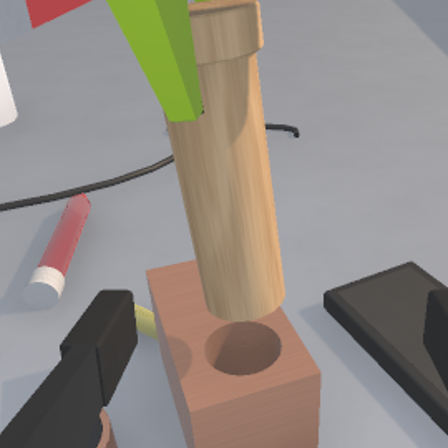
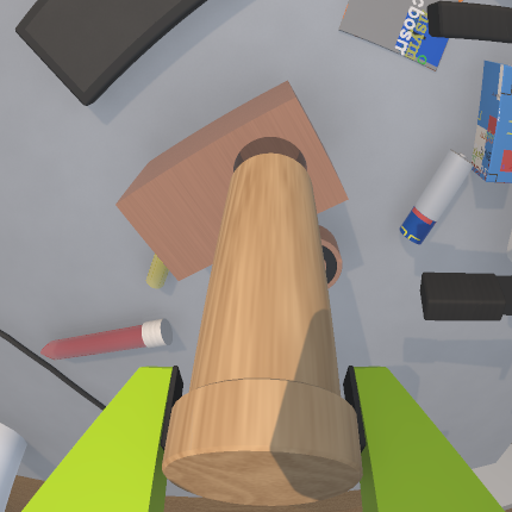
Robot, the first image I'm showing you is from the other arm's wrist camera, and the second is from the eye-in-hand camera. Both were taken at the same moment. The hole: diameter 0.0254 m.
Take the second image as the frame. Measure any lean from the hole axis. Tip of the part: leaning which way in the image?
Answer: Right
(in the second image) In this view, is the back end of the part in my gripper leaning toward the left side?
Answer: Yes
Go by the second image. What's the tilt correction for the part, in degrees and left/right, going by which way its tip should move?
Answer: 2° left
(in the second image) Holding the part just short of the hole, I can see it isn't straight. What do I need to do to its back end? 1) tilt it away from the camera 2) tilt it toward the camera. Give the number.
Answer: 2
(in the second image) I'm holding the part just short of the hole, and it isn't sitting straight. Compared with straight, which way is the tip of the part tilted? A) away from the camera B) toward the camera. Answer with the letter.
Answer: B
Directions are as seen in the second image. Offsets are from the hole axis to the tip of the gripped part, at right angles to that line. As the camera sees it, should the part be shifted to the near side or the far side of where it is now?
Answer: the far side
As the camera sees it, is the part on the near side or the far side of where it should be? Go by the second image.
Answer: the near side
